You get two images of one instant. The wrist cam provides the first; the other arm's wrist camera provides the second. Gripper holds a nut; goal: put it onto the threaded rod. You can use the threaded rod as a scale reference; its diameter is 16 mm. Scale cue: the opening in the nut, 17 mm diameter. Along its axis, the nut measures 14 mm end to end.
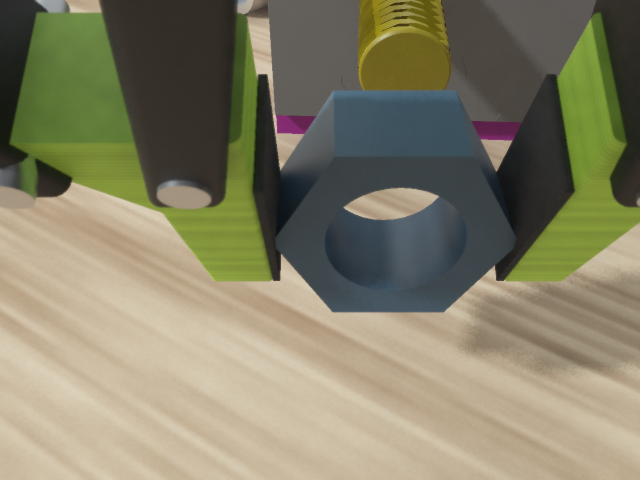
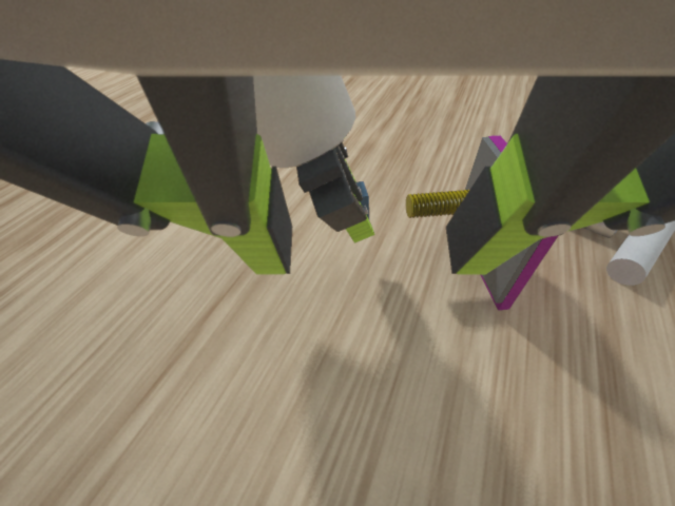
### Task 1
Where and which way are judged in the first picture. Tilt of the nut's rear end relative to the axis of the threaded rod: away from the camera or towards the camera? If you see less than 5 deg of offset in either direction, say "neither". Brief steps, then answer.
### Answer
Leading end at (387, 173)
10 mm back along its center line: (393, 222)
If it were straight, that would be at (388, 224)
The difference has a component of 0.9 px towards the camera
At about 5.87 px/mm, that's 0.9 / 5.87 = 0.2 mm
Its rear end leans asin(0.2 / 10) = 1° that way, so its leading end points away from the camera
Final answer: neither
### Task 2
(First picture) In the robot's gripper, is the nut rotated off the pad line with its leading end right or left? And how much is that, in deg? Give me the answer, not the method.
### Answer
0 deg
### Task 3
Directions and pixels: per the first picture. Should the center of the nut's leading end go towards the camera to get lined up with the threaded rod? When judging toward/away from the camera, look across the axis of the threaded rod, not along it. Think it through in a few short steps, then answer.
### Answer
The first picture: leading end at (387, 173), threaded rod at (404, 73)
The second picture: leading end at (364, 204), threaded rod at (408, 206)
Let g be the gap along the axis, d the offset away from the first picture's camera, and s the offset to the right in the first picture
s ≈ -3.2 mm
In the first picture it looks 12.7 mm out along the axis: 0.51 g + 0.86 d + 0.02 s = 12.7
In the second picture it looks 27.0 mm out along the axis: 0.96 g + 0.16 d - 0.23 s = 27.0
Solving: g = 27.6 mm, d = -1.5 mm
Final answer: no
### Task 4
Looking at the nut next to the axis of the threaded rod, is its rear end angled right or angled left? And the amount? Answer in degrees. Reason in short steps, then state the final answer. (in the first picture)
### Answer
Leading end at (387, 173)
10 mm back along its center line: (393, 222)
If it were straight, that would be at (388, 224)
The difference has a component of 4.4 px right
At about 8.12 px/mm, that's 4.4 / 8.12 = 0.5 mm
Its rear end leans asin(0.5 / 10) = 3° that way, so its leading end points left
Final answer: 3 deg right
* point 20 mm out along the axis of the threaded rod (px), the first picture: (409, 146)
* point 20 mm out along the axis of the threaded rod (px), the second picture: (377, 208)
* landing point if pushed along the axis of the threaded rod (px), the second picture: (407, 201)
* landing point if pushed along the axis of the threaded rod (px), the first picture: (384, 66)
